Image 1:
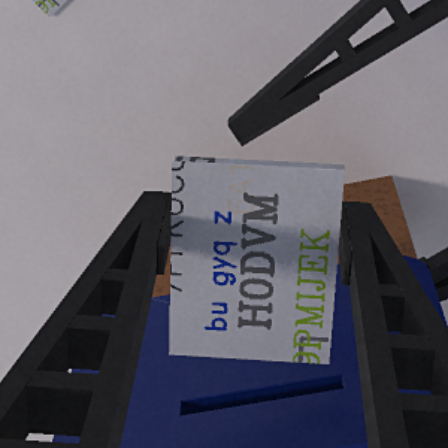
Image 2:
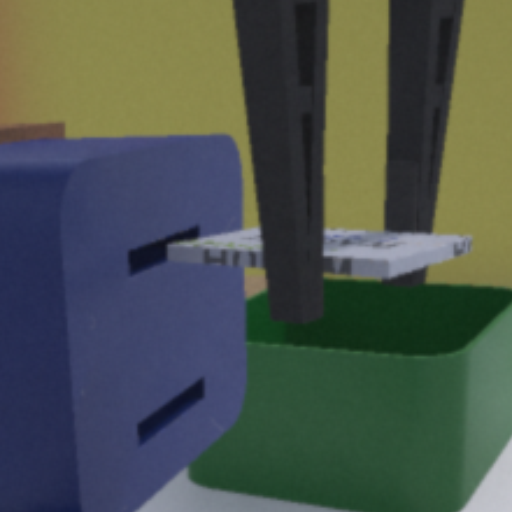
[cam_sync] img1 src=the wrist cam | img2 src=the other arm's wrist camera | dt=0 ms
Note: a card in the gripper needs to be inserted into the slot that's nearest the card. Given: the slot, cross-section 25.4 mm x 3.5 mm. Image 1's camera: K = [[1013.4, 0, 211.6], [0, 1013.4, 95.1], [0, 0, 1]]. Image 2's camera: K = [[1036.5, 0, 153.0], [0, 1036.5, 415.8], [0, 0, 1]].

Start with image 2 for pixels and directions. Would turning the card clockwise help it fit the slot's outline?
No.

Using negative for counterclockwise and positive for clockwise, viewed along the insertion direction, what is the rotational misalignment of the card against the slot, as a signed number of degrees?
+2°

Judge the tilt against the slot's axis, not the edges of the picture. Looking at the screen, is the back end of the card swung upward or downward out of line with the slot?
downward

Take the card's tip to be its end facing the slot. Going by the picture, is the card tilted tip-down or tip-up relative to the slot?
tip-up

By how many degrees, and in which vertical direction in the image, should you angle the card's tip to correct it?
2° down

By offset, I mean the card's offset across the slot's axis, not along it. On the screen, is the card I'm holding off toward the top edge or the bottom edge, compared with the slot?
top

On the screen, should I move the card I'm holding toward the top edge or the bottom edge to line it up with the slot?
bottom

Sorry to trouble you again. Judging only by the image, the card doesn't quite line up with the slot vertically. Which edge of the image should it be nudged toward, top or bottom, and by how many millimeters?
Bottom, 1.2 mm

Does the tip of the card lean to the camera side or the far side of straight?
It leans to the far side, by 14°.
